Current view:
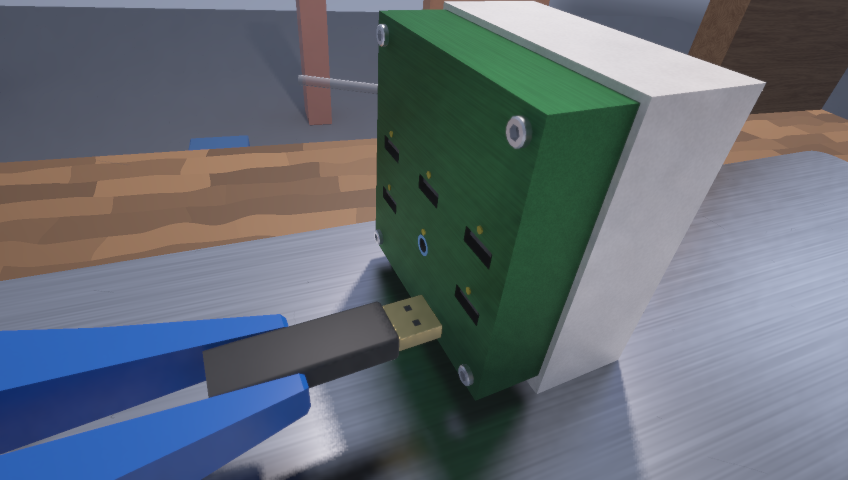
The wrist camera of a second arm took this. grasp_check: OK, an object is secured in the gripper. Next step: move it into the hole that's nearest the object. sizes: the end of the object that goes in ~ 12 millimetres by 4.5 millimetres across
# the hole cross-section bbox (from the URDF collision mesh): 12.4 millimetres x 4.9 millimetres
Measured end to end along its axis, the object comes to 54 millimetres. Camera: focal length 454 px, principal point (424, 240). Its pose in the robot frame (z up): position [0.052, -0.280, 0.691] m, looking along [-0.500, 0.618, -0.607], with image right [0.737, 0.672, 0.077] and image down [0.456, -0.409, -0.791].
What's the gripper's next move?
It's lined up and straight, so slide it straight in.
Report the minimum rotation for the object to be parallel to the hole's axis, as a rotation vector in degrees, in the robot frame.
[0, 0, 0]
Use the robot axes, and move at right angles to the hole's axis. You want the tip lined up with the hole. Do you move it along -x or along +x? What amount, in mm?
0.0 mm
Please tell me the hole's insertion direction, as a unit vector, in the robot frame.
[0.37, 0.93, 0.00]
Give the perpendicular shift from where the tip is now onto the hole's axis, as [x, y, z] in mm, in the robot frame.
[0.0, 0.0, 0.0]
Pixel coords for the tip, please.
(431, 315)
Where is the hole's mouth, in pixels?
(466, 304)
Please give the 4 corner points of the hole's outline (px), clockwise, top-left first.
(456, 283), (479, 314), (476, 327), (454, 295)
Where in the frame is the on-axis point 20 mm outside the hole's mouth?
(397, 325)
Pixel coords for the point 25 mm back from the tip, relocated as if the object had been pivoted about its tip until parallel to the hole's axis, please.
(338, 343)
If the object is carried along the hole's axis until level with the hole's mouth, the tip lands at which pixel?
(466, 304)
